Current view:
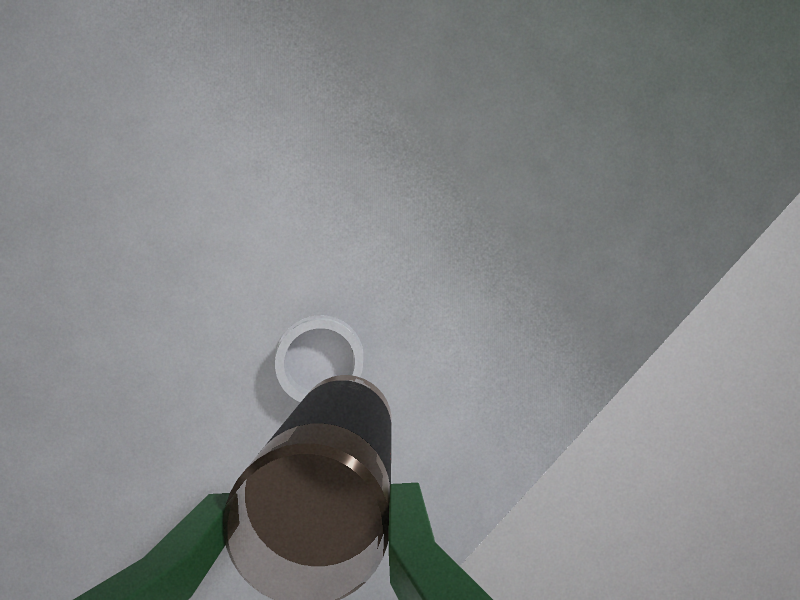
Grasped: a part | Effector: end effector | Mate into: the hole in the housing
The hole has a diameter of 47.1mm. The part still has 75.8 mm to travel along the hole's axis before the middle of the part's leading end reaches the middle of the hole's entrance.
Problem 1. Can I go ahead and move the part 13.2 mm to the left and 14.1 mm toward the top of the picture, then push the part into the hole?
Not yet. Tilt the part's rear end 10 degrees to the right, pivoting on its leading end. Then make that move, and guide it straight in.

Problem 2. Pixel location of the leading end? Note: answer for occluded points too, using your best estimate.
(345, 419)

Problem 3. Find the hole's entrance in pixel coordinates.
(320, 363)

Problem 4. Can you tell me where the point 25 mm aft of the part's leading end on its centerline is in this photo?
(338, 440)

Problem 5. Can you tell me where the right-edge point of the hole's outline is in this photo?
(354, 361)

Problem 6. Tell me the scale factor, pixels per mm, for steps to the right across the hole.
1.5

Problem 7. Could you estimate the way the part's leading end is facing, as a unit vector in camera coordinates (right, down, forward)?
[-0.02, -0.03, 1.00]

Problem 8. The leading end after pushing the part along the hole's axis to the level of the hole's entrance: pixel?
(339, 382)

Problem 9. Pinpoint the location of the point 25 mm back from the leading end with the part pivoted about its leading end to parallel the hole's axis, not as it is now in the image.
(349, 439)

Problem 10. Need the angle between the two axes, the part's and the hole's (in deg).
10
